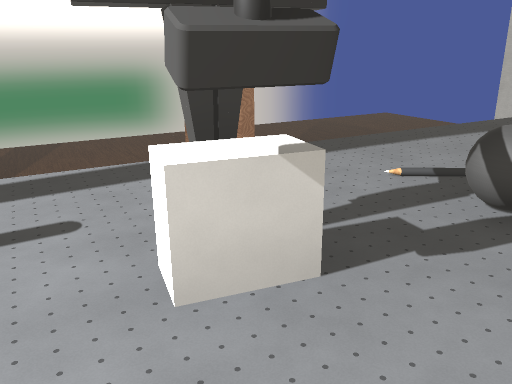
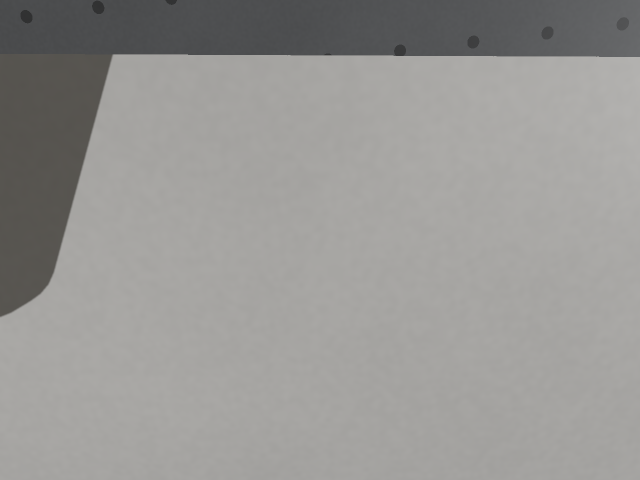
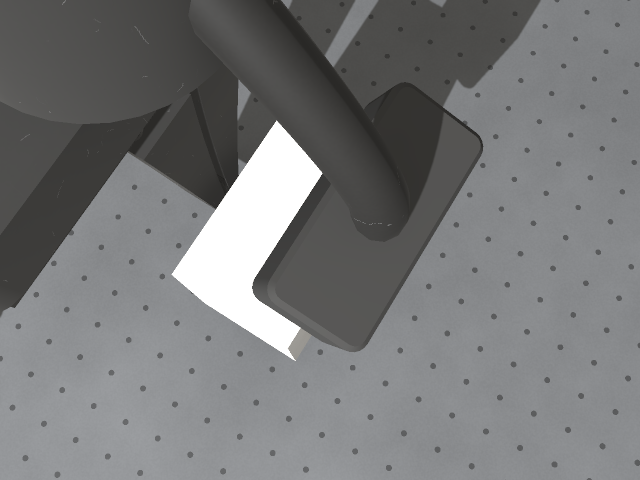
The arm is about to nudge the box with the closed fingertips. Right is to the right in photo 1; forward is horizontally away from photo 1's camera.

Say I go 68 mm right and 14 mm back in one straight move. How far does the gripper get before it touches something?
About 13 mm
